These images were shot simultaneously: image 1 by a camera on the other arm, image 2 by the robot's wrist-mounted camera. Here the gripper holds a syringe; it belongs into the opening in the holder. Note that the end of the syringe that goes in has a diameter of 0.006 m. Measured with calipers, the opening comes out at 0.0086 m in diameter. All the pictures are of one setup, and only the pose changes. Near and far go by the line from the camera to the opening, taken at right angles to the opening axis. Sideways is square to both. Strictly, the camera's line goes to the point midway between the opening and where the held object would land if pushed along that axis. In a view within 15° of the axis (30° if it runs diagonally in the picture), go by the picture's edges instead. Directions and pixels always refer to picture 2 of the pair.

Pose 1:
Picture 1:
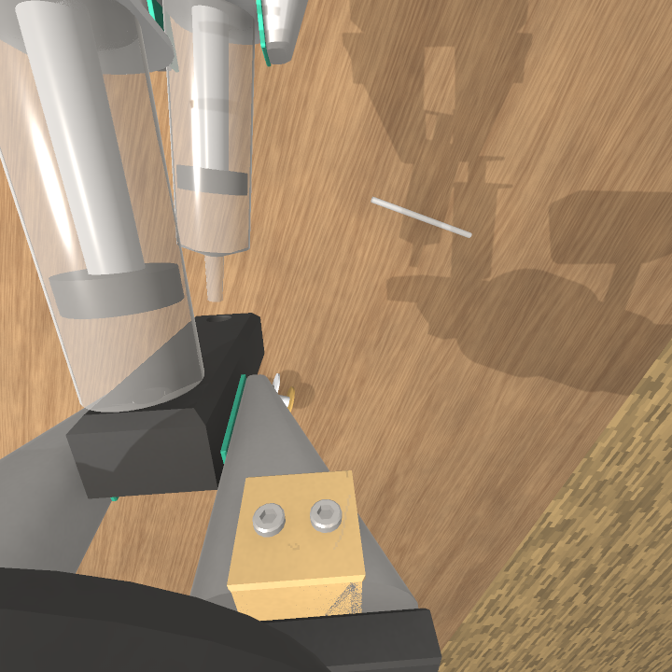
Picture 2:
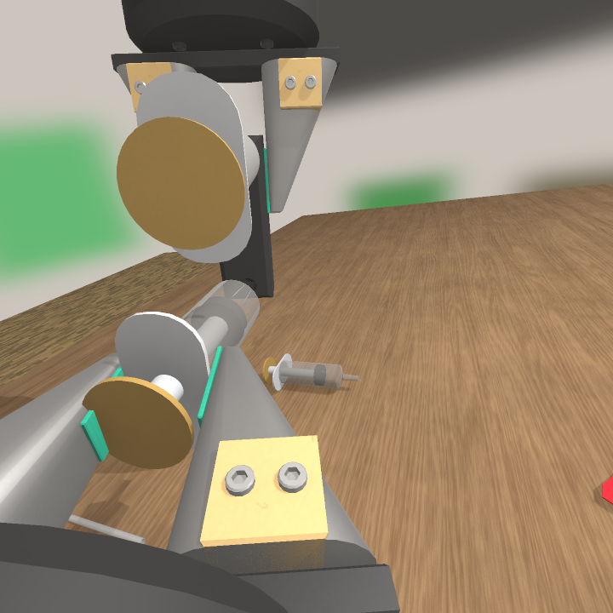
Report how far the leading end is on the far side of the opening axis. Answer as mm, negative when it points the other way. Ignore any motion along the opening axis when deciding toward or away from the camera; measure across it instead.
-1.2
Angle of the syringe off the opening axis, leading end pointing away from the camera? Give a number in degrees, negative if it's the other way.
+2

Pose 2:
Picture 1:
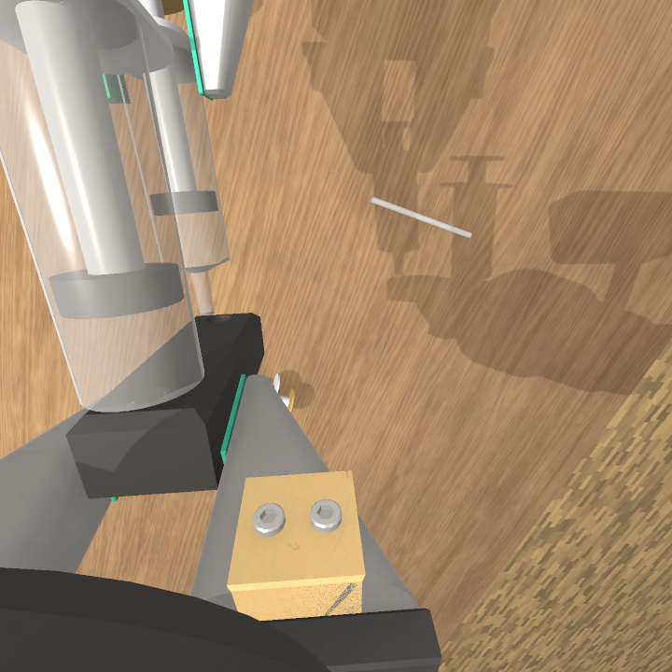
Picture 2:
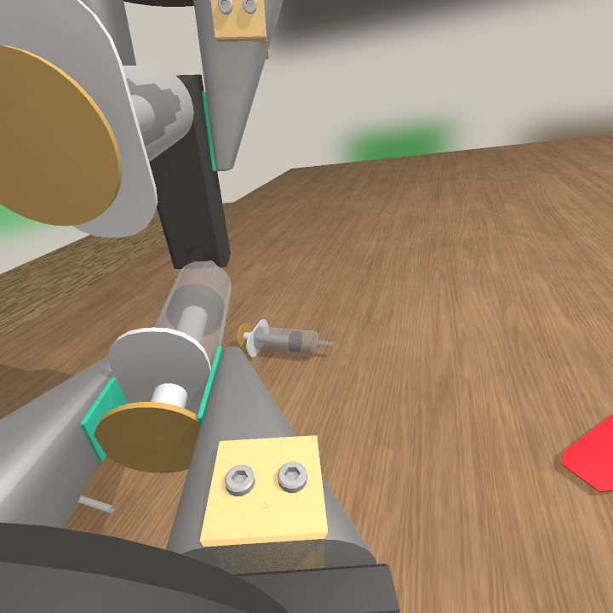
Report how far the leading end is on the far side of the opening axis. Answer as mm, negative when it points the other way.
+1.9
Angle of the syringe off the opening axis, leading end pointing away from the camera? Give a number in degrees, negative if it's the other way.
+1

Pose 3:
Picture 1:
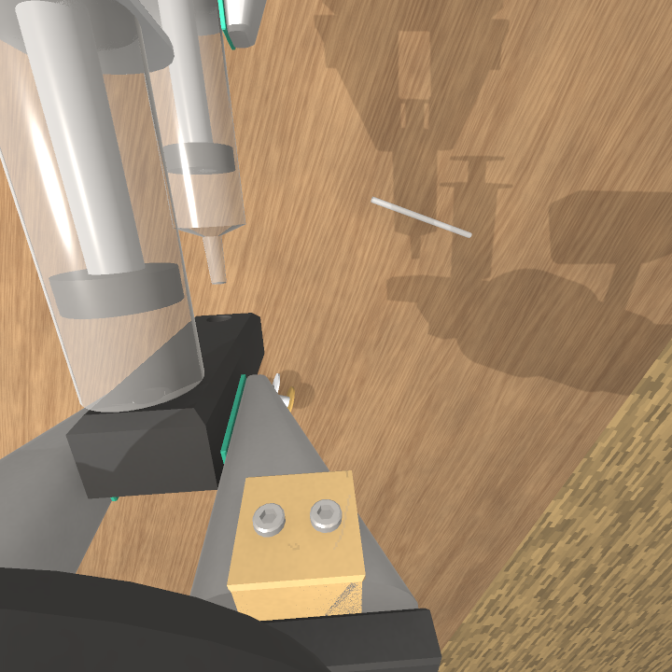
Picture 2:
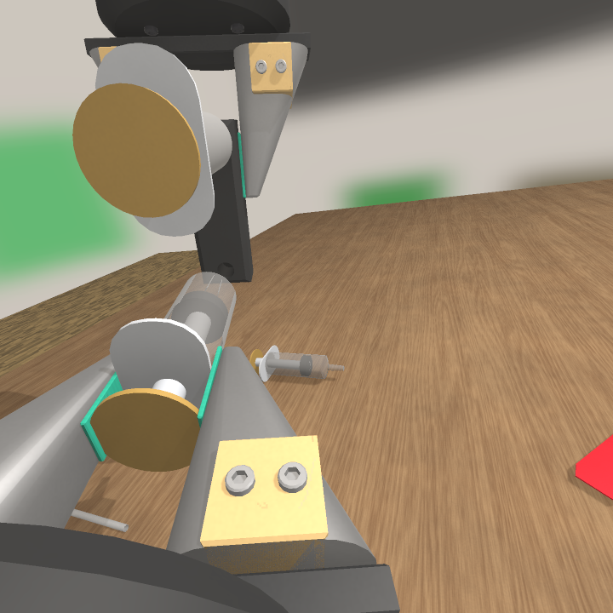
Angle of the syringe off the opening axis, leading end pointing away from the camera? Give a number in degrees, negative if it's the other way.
0

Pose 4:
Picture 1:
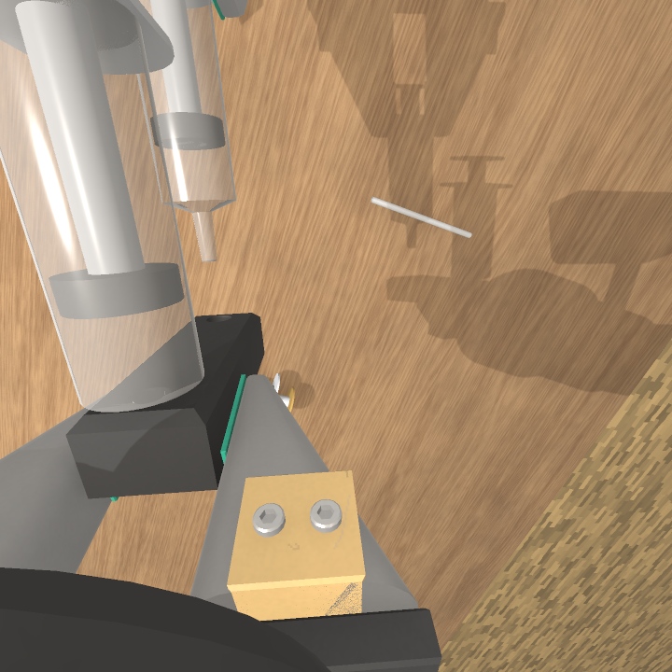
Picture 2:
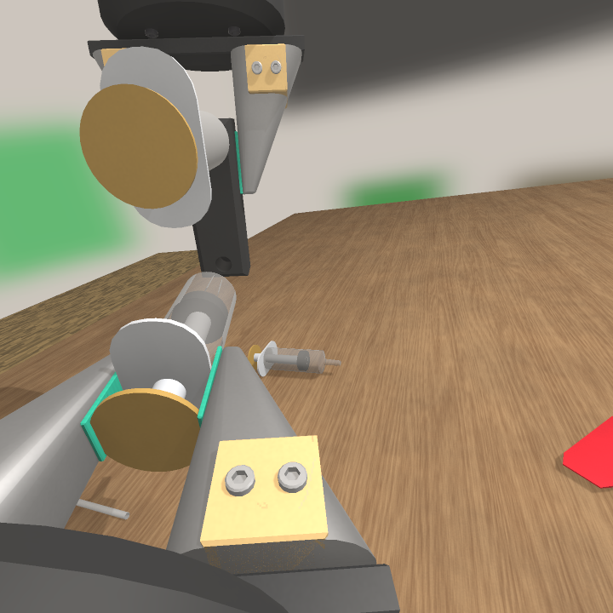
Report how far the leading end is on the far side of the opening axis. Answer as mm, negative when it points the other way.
0.0
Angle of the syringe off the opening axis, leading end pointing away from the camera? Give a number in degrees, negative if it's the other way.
0
